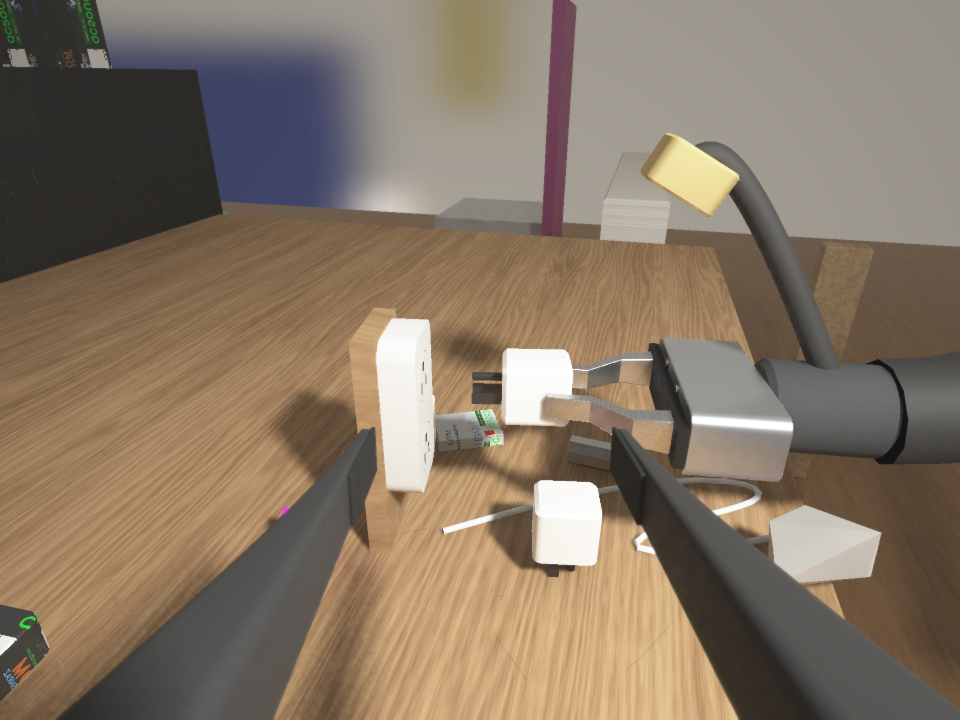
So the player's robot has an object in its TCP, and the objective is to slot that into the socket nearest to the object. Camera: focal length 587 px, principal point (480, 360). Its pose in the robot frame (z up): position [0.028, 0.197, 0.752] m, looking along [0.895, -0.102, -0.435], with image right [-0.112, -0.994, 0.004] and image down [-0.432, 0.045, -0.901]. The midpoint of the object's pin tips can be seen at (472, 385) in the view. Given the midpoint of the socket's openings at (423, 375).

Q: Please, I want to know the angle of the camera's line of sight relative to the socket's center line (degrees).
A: 80 deg
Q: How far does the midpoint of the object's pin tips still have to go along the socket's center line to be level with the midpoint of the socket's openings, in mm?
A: 28 mm
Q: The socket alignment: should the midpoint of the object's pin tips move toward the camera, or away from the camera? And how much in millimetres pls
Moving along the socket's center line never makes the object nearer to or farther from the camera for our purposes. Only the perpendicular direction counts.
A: Hard to tell from this view: probably between 11 mm toward and 3 mm away. A closer look or another angle would help.
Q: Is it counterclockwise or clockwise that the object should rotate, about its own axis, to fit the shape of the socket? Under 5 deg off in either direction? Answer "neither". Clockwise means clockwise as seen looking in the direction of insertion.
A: neither
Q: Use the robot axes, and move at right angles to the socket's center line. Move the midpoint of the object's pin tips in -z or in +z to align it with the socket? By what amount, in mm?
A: +z, 5 mm
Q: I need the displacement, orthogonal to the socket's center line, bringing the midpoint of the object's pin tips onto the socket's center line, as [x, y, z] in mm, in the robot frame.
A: [0.2, 0.0, 4.6]
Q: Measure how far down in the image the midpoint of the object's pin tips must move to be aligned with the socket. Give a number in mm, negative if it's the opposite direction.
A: -4
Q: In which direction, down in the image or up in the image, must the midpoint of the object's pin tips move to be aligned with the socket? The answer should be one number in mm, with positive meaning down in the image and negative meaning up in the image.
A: -4
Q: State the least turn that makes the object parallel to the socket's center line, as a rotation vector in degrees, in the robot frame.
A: [0, 0, -3]
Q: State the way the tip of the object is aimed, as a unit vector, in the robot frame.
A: [0.15, 0.99, 0.00]
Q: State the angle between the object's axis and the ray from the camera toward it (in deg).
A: 87 deg
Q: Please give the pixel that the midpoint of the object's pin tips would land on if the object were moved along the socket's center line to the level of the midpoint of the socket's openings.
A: (423, 383)
